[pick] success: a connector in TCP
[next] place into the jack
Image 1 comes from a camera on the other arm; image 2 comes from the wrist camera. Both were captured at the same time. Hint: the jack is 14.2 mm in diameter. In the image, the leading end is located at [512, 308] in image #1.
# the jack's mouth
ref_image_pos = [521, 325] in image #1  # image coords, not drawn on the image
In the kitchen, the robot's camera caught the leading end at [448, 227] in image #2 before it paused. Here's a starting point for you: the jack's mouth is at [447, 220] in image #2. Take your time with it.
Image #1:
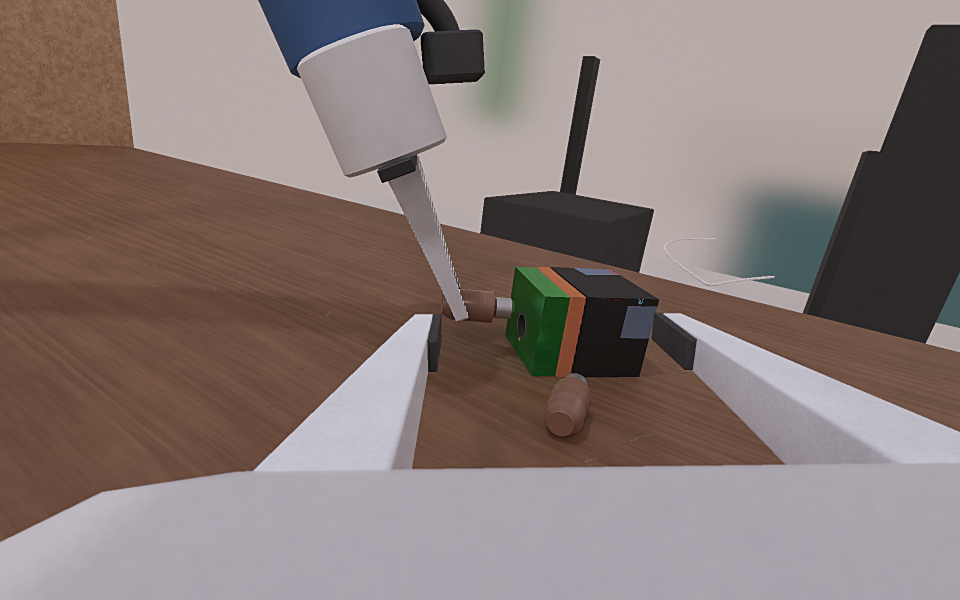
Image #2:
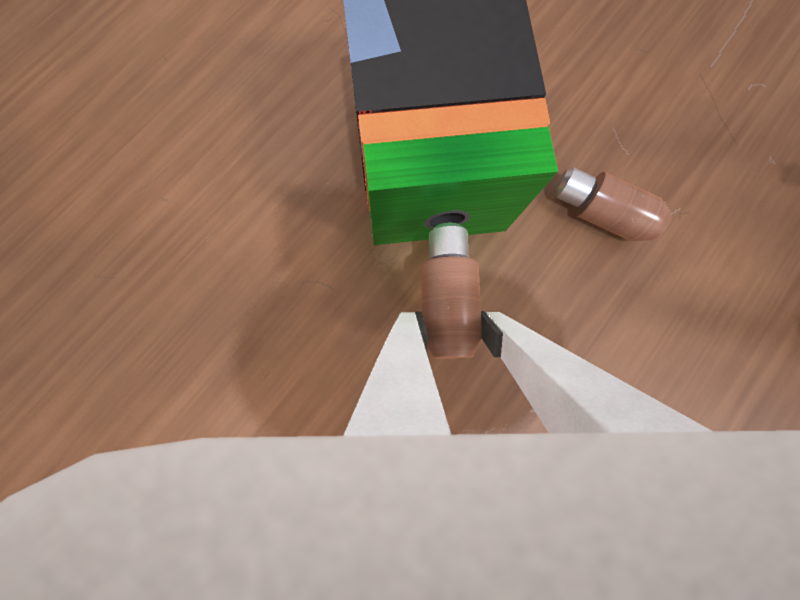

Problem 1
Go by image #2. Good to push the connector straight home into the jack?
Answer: No. Swing the connector's rear end 6.2 degrees right and 2.0 degrees away from the camera, pivoting on its leading end. Move the connector 10.9 mm away from the camera. Then push it straight in.
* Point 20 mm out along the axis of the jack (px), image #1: [492, 324]
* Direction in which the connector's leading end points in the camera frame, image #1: [0.99, 0.08, 0.15]
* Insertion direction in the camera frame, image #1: [0.97, 0.03, 0.25]
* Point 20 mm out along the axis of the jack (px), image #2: [454, 269]
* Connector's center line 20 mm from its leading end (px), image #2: [449, 281]
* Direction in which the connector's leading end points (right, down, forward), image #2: [-0.01, -0.98, 0.19]
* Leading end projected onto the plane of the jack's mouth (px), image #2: [445, 209]
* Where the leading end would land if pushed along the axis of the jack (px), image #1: [522, 309]
